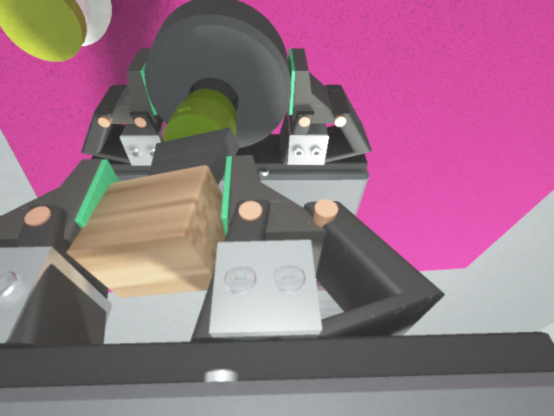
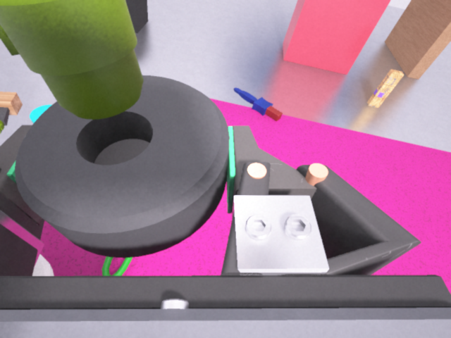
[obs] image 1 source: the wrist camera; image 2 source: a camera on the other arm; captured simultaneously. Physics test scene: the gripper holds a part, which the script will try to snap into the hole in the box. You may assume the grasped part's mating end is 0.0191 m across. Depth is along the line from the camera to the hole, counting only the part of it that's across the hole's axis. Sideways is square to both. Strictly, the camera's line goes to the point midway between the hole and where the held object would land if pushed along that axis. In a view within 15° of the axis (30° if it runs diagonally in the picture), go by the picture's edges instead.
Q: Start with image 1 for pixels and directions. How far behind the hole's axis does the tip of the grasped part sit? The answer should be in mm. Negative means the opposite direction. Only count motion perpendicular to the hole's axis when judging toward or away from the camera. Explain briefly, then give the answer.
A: Image 1: leading end at (211, 110), hole at (213, 101)
Image 2: leading end at (106, 98), hole at (115, 135)
Let g be the gap along the axis, d the offset away from image 1's camera, and s the offset to the right in image 1
s ≈ -0.3 mm
In image 1 it looks 3.4 mm out along the axis: 0.55 g + 0.84 d = 3.4
In image 2 it looks 8.7 mm out along the axis: 0.74 g - 0.48 d - 0.47 s = 8.7
Solving: g = 10.0 mm, d = -2.5 mm
Final answer: -2.5

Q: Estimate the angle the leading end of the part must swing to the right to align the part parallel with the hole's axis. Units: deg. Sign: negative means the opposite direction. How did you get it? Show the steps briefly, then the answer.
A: Leading end at (211, 110)
50 mm back along its center line: (172, 209)
If it were straight, that would be at (193, 222)
The difference has a component of 23.3 px to the left
At about 4.05 px/mm, that's 23.3 / 4.05 = 5.8 mm
Its tail end leans asin(5.8 / 50) = 7° that way, so its leading end points to the right
Final answer: -7

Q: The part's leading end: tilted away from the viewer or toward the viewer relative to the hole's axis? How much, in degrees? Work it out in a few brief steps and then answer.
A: If it were straight, the part would be seen about 35° from end-on
It's seen about 31° from end-on
Its tail end leans 35 - 31 = 4° toward the viewer, so its leading end points away from the viewer
Final answer: Away, 4°
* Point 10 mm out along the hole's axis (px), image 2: (102, 105)
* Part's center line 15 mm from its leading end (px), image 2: (75, 31)
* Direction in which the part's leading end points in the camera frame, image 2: [0.07, 0.67, 0.74]
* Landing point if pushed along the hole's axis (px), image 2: (119, 129)
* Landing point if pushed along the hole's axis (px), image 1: (213, 95)

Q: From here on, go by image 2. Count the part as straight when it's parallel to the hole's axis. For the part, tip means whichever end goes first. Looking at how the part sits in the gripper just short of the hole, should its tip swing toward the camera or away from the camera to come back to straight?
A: Its tip should swing 8° away from the camera.

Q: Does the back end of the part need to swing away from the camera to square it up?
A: No
